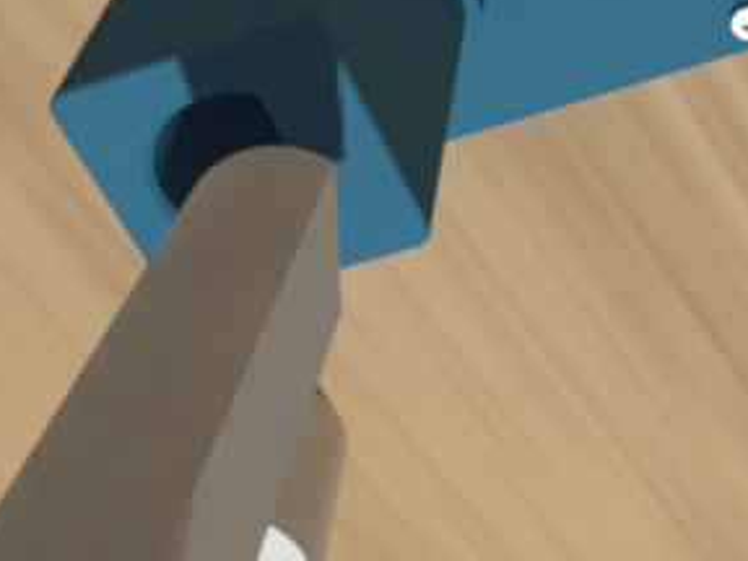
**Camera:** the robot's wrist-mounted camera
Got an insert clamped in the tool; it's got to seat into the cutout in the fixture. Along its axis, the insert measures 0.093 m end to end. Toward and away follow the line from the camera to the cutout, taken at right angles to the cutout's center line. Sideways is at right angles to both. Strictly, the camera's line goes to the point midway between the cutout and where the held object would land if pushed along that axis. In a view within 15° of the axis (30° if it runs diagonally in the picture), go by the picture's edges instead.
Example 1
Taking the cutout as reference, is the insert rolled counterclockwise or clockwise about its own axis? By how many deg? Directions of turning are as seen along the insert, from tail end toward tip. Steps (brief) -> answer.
Across its tip, its midline runs from (215, 234) to (351, 234)
Matched to the cutout, that would run from (220, 255) to (346, 212)
So it's rolled about 20° clockwise
=> 20° clockwise
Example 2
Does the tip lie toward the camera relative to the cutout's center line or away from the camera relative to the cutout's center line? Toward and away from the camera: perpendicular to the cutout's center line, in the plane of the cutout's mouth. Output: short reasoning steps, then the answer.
Tip at (283, 234), cutout at (243, 174)
Gap along the axis ≈ 13.2 mm
Pushed straight in, it lands at (308, 152)
Its miss has a component of 38.9 px toward the camera
Scale that way ≈ 7.74 px/mm
Offset = 38.9 / 7.74 = 5.0 mm
=> toward
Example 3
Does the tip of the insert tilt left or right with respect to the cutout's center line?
right
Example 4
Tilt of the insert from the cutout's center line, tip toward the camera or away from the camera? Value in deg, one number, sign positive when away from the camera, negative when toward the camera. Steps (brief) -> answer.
If it were straight, the insert would be seen about 40° from end-on
It's seen about 29° from end-on
Its tail end leans 40 - 29 = 11° toward the camera, so its tip points away from the camera
=> 11
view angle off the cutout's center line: 39°
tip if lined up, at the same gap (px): (213, 256)
